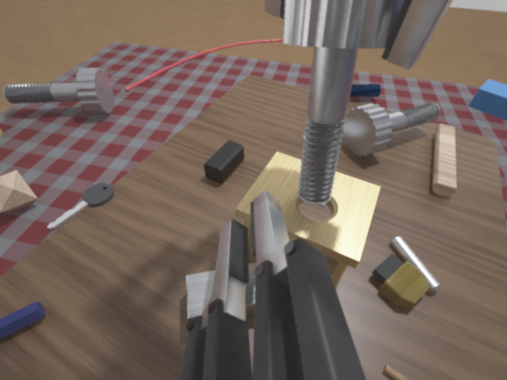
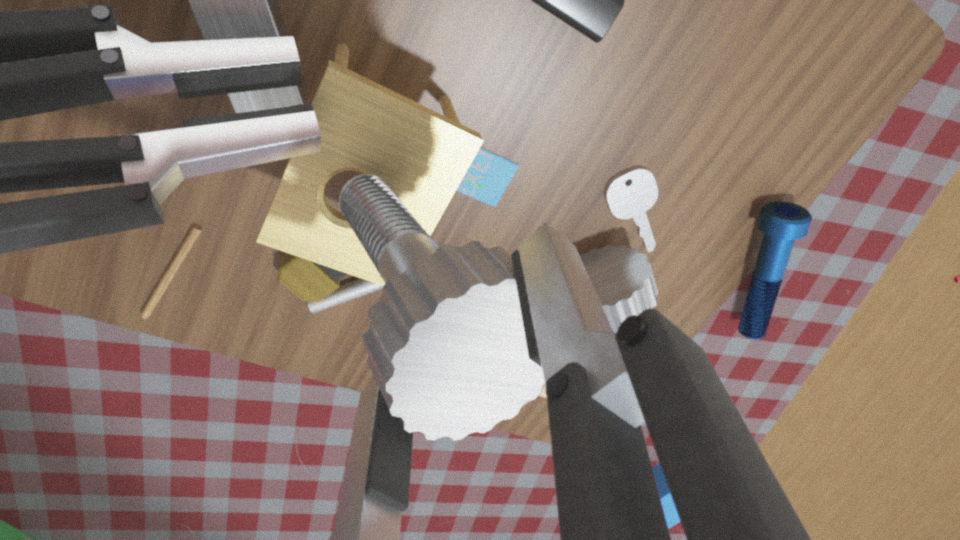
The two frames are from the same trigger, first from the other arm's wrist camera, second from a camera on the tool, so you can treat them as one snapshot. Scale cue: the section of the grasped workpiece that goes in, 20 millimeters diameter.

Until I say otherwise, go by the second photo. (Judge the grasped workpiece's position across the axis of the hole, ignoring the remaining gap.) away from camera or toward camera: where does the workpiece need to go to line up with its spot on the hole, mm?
away from camera, 1.8 mm
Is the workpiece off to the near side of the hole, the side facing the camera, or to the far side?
near
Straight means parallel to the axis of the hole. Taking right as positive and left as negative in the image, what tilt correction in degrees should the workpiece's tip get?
16°
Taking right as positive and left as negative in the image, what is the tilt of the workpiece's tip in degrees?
-16°
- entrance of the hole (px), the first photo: [316, 204]
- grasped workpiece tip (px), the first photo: [314, 196]
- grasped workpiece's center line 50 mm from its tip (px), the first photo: [326, 112]
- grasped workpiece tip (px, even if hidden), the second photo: [364, 198]
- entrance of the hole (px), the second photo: [352, 199]
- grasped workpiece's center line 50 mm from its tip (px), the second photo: [411, 265]
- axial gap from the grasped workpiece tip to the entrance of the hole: 2.6 mm
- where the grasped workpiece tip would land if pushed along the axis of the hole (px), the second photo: [364, 194]
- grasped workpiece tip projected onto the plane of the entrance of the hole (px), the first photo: [313, 198]
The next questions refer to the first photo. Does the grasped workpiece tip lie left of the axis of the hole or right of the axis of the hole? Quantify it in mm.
left, 2.9 mm
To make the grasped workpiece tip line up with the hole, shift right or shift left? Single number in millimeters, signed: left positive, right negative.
-2.9
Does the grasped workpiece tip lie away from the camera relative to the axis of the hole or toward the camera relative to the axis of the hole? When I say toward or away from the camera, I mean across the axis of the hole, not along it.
away
